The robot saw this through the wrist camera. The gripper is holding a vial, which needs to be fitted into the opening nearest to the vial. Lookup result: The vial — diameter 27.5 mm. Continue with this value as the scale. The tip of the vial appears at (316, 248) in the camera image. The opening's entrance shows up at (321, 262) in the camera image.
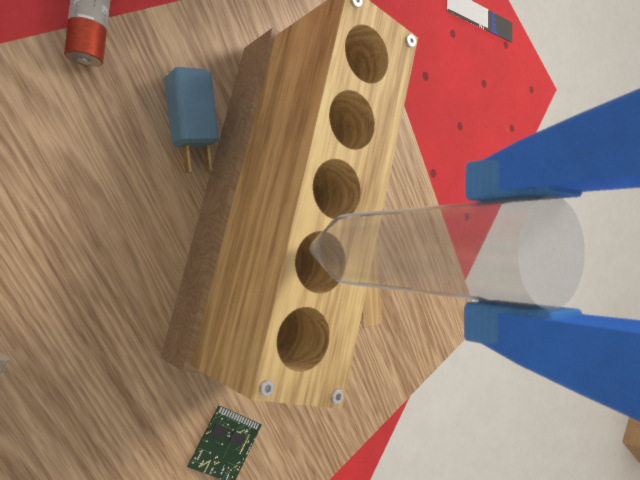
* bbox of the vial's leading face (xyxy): [309, 240, 323, 256]
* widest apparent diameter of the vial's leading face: 16 px
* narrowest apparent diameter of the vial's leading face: 13 px
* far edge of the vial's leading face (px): (323, 248)
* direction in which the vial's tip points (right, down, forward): [-0.53, 0.01, 0.85]
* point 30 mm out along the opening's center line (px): (365, 264)
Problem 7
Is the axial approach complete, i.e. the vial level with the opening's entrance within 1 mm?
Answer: no
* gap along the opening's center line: 7 mm
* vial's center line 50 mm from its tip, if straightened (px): (400, 249)
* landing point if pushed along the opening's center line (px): (307, 248)
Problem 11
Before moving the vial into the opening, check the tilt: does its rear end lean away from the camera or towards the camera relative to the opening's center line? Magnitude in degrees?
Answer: towards, 4°
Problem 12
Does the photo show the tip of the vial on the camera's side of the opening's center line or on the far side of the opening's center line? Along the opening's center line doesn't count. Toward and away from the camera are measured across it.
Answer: camera's side
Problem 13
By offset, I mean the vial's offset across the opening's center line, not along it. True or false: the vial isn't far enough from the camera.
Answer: True
